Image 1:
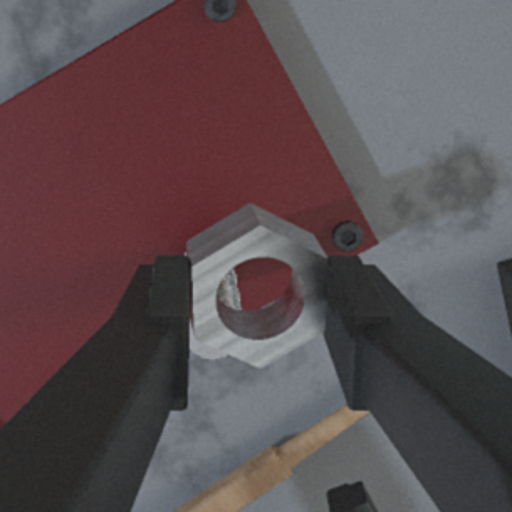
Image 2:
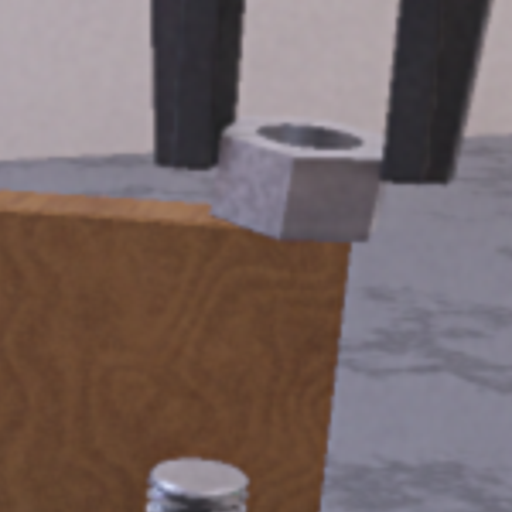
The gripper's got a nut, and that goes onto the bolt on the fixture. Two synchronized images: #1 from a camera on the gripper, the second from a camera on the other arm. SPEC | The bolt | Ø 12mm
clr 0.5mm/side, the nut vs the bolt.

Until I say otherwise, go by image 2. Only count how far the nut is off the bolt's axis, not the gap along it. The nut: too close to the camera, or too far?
Too far
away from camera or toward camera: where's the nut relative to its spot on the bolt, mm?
away from camera, 19 mm
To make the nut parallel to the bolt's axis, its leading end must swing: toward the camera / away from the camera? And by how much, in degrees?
5 degrees toward
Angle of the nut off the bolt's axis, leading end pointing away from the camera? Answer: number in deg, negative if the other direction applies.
+5
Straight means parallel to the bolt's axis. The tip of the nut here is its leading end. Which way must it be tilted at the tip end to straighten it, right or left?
right
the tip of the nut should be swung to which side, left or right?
right
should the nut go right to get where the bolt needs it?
no
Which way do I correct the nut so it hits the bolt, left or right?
left
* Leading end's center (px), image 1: (250, 271)
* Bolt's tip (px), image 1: (212, 331)
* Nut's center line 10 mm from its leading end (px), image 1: (260, 298)
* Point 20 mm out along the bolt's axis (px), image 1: (216, 375)
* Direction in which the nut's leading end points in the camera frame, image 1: [-0.10, -0.34, 0.94]
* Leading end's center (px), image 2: (295, 218)
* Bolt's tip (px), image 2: (199, 474)
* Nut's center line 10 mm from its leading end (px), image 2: (309, 138)
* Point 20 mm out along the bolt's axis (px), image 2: (213, 312)
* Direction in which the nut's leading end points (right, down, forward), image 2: [-0.06, 0.89, 0.45]
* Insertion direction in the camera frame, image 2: [-0.02, 0.94, 0.35]
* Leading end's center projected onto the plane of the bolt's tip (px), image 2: (273, 431)
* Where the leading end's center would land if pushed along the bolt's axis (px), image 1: (239, 224)
